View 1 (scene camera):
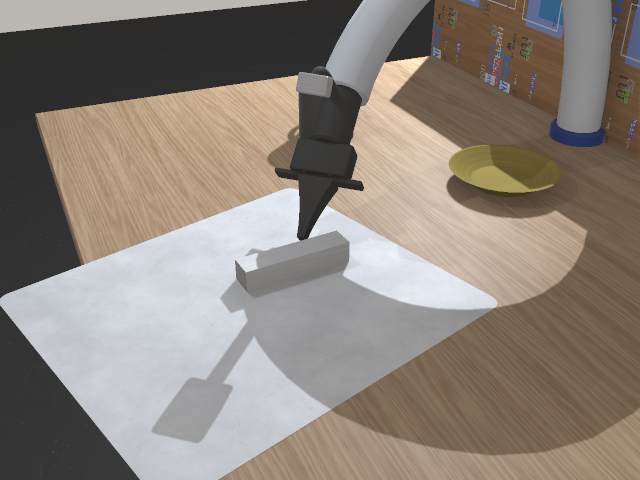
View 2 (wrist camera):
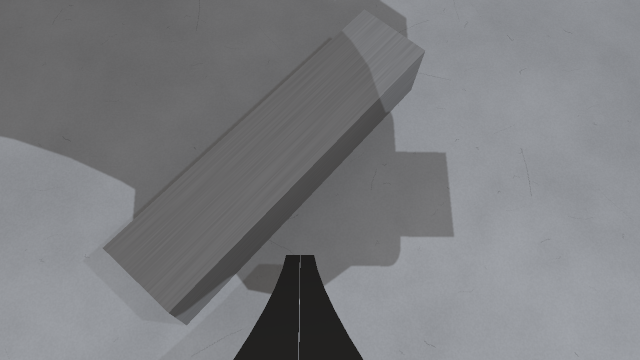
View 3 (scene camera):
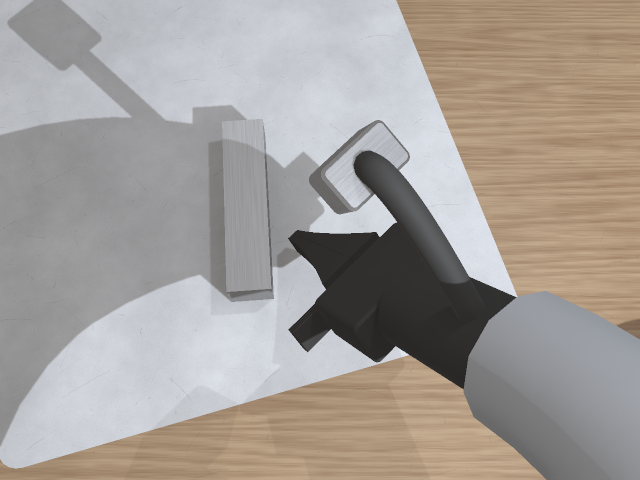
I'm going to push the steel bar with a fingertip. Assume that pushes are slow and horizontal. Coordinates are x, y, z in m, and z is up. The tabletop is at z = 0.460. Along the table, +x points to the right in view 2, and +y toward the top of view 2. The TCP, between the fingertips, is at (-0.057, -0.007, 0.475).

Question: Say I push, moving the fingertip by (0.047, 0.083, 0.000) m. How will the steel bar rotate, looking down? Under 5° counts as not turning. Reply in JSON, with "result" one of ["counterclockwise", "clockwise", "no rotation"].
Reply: {"result": "no rotation"}
